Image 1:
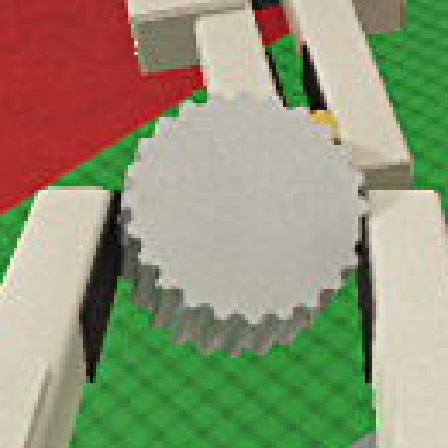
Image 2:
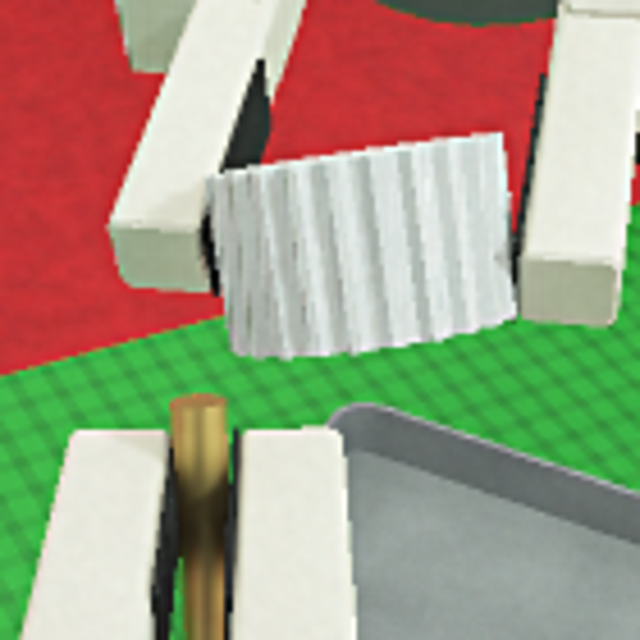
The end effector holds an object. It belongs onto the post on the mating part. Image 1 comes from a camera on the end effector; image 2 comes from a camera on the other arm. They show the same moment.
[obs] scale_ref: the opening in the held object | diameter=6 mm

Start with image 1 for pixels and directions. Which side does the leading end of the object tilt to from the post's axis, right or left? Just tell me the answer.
Left

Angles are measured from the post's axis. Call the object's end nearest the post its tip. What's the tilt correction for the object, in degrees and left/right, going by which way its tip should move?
8° right

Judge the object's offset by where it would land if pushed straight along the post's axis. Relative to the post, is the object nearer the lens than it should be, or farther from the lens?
Nearer

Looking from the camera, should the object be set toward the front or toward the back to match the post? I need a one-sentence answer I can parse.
It should be set toward the back.

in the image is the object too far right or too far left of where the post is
too far left

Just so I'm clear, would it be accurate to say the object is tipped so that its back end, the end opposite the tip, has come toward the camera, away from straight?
Yes
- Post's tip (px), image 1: (322, 126)
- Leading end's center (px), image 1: (228, 250)
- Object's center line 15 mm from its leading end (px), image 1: (243, 214)
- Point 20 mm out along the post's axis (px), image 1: (334, 57)
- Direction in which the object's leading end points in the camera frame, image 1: [-0.20, 0.31, 0.93]
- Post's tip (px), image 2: (197, 401)
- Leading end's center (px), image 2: (375, 328)
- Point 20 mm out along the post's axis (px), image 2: (186, 202)
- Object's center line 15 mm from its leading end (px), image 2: (357, 195)
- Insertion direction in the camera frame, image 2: [0.03, 0.95, 0.32]
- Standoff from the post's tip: 2.5 mm
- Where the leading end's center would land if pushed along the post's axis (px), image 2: (375, 350)
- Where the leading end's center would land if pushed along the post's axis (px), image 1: (228, 257)
